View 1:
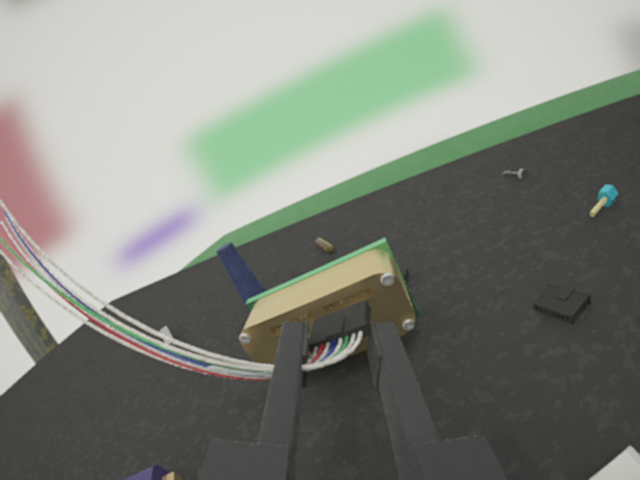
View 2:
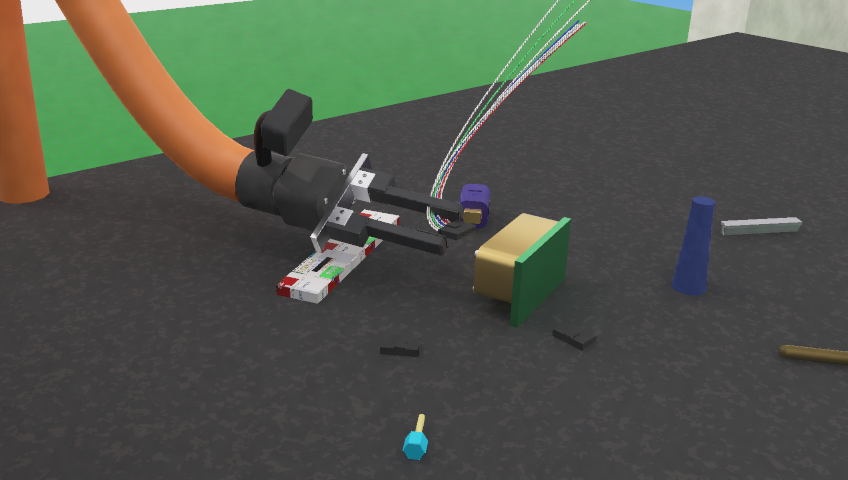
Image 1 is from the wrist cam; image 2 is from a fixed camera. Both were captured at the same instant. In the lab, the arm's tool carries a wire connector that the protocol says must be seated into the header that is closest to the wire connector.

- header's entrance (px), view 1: (348, 301)
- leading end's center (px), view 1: (342, 314)
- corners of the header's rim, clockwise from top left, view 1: (322, 306), (370, 286), (374, 295), (327, 315)
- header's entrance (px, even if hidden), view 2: (491, 247)
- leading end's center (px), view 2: (466, 232)
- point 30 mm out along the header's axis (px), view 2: (458, 238)
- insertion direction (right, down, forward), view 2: [0.86, 0.23, -0.45]
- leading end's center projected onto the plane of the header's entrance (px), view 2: (491, 239)
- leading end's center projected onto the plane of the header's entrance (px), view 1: (342, 291)
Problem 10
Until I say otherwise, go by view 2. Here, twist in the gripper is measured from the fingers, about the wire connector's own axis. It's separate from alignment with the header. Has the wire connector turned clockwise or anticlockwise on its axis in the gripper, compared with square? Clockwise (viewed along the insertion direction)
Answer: anticlockwise
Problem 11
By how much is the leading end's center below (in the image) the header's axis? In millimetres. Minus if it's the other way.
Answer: -6.2
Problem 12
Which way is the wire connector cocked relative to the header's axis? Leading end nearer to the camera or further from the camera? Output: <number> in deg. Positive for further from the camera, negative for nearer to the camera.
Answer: -7
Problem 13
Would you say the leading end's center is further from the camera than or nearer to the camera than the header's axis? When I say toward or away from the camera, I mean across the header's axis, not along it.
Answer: nearer
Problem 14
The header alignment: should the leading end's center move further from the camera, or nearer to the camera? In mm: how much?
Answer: further, 2.9 mm
